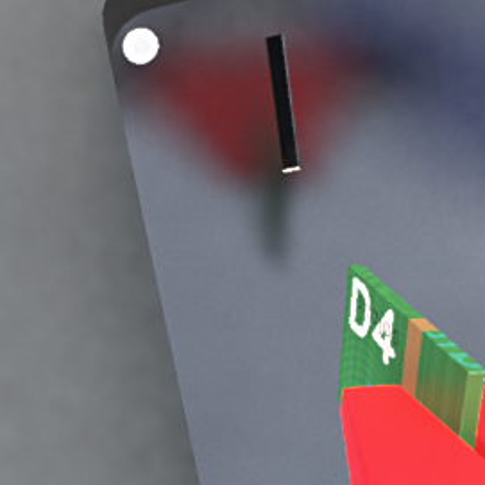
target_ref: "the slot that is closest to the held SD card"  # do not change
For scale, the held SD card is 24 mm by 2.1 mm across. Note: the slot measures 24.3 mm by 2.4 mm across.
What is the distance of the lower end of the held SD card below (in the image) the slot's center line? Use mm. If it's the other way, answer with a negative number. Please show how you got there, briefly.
Leading end at [348, 332], slot at [283, 105]
Gap along the axis ≈ 20.8 mm
Pushed straight in, it lands at [311, 269]
Its miss has a component of 164.0 px down in the image
Scale that way ≈ 5.17 px/mm
Offset = 164.0 / 5.17 = 31.7 mm
Answer: 31.7
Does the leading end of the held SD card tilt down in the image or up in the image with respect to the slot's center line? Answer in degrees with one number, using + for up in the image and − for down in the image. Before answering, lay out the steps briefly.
Leading end at [348, 332]
10 mm back along its center line: [378, 364]
If it were straight, that would be at [371, 371]
The difference has a component of 6.3 px up in the image
At about 5.65 px/mm, that's 6.3 / 5.65 = 1.1 mm
Its tail end leans asin(1.1 / 10) = 6° that way, so its leading end points down in the image
Answer: -6
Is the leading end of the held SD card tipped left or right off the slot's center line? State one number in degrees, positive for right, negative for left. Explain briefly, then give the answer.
Leading end at [348, 332]
10 mm back along its center line: [378, 364]
If it were straight, that would be at [371, 371]
The difference has a component of 5.7 px right
At about 6.96 px/mm, that's 5.7 / 6.96 = 0.8 mm
Its tail end leans asin(0.8 / 10) = 5° that way, so its leading end points left
Answer: -5
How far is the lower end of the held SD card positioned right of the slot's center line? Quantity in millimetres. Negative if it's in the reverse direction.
9.8
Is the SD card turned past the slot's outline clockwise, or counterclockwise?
clockwise
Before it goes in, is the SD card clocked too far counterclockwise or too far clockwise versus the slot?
clockwise
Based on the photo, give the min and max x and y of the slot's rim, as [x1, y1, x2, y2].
[266, 35, 298, 170]
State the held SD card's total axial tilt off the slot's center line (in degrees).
8
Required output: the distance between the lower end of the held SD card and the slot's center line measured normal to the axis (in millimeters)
33.2
